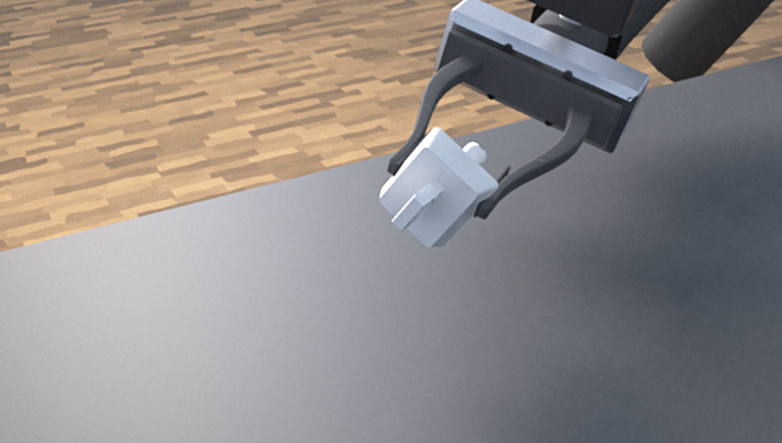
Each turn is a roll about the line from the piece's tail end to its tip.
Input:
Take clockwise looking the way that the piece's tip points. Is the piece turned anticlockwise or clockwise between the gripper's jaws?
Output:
Anticlockwise
